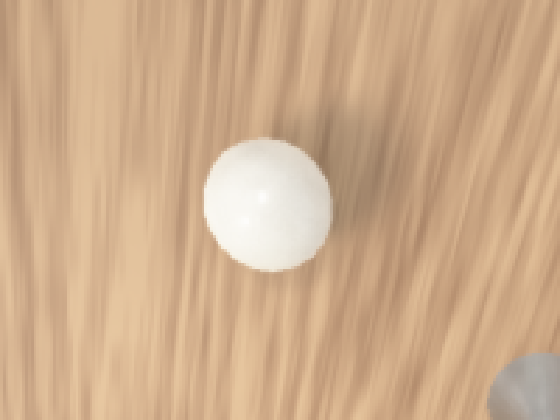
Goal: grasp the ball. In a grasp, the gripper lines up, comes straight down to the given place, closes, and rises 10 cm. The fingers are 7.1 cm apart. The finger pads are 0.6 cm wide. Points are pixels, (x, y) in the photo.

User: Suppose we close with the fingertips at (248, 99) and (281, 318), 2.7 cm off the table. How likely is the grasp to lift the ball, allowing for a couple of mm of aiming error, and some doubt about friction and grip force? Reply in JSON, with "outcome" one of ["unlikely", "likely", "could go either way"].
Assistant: {"outcome": "could go either way"}
